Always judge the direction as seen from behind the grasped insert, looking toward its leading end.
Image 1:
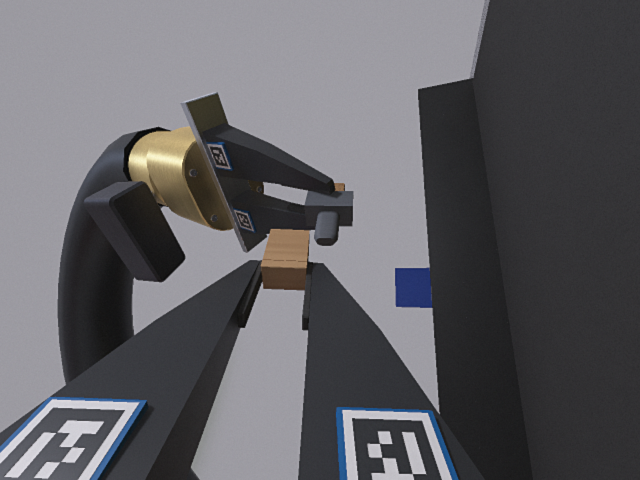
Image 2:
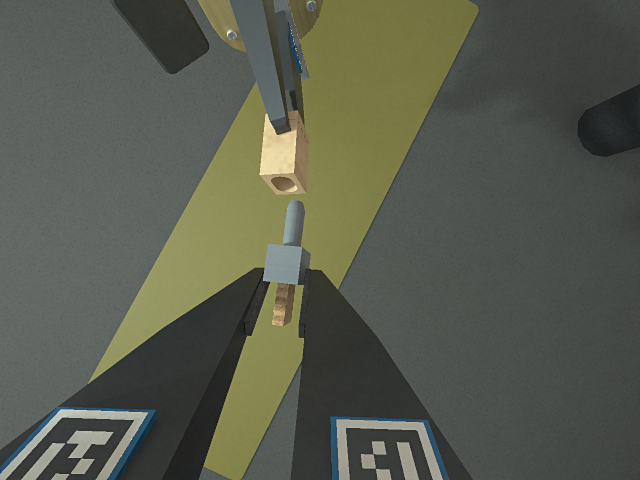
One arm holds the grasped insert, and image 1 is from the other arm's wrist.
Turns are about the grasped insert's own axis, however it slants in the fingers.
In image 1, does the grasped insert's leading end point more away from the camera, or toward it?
Toward
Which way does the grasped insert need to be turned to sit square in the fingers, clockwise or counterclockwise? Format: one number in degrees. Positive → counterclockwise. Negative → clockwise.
-6
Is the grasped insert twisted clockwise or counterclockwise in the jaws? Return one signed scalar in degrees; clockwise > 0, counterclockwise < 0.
-6
